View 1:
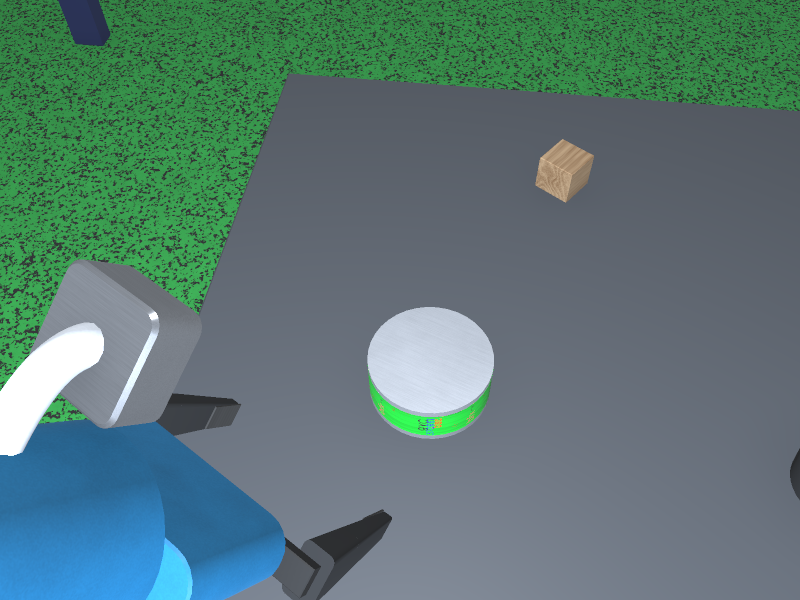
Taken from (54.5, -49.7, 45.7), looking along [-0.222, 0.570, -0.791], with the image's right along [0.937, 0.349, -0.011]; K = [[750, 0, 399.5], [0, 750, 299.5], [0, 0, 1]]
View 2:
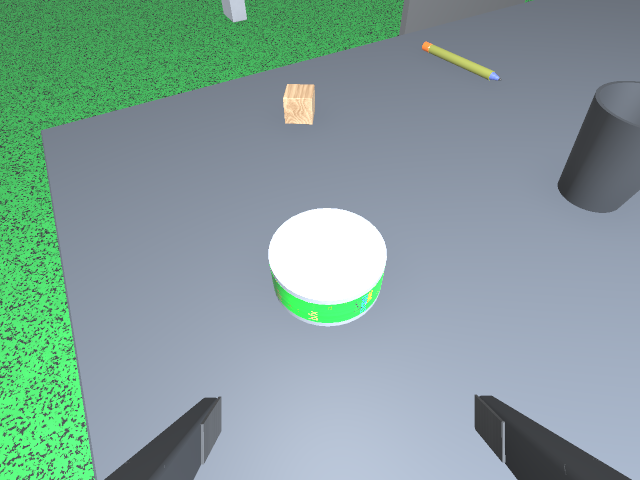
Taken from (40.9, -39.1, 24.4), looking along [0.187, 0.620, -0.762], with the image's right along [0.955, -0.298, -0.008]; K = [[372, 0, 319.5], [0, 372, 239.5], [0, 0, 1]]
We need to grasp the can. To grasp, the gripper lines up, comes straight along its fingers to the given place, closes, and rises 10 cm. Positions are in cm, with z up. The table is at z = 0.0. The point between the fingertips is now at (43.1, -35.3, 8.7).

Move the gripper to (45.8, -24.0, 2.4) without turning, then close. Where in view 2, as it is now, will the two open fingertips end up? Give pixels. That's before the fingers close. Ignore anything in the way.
(255, 269) and (393, 268)

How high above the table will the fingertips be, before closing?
2.4 cm

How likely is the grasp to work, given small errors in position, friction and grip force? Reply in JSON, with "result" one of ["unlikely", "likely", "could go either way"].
{"result": "likely"}

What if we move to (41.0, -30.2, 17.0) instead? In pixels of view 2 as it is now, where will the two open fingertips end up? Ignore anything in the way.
(69, 186) and (401, 183)

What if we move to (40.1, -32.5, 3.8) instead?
(177, 406) and (366, 405)

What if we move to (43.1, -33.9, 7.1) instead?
(225, 392) and (446, 391)

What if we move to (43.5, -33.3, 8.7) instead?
(223, 365) and (456, 364)

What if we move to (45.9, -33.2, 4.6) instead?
(285, 380) and (475, 379)

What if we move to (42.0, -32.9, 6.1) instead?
(203, 388) and (409, 386)

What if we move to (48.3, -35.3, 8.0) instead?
(344, 380) and (573, 379)
